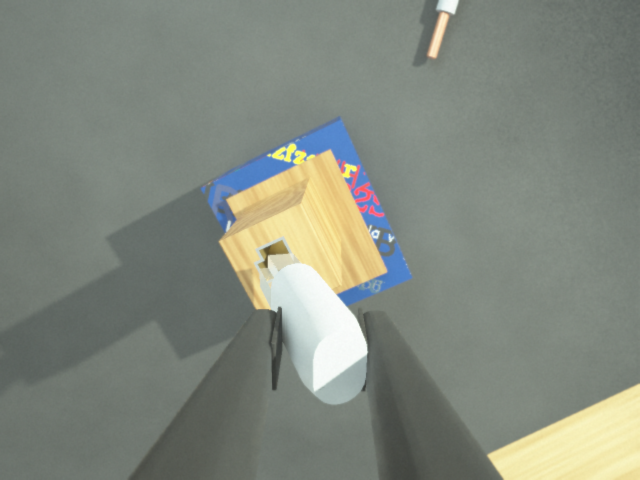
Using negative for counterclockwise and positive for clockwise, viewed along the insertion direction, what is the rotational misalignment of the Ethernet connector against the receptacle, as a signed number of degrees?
+26°
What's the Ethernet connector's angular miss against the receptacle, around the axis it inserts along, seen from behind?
26 degrees clockwise
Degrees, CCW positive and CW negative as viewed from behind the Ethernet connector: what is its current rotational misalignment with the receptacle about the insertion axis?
-26°
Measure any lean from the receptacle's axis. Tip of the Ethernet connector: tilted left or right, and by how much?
Left by 19°
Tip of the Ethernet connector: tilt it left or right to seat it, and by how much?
Right by 19°
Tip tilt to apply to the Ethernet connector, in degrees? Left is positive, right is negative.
-19°
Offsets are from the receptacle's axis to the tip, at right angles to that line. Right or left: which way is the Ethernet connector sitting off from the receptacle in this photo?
right
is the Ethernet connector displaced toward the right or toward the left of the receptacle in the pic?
toward the right
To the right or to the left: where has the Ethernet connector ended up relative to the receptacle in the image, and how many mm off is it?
To the right, 0.9 mm
